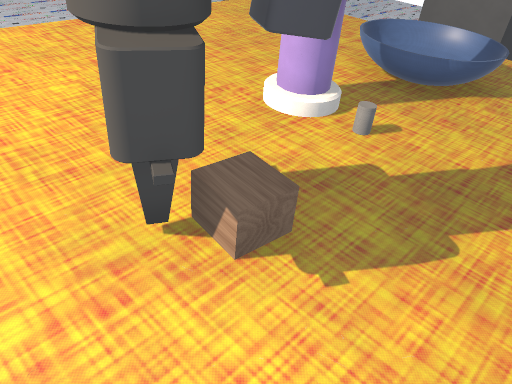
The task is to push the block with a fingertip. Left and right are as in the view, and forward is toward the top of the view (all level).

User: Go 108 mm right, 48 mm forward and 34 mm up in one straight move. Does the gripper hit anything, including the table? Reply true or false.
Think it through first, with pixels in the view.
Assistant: Path of the gripper's tip: (156, 219) to (314, 150)
Height above the table: 10 mm to 44 mm
After 16 mm, a finger hits the block at (190, 170).
Answer: true
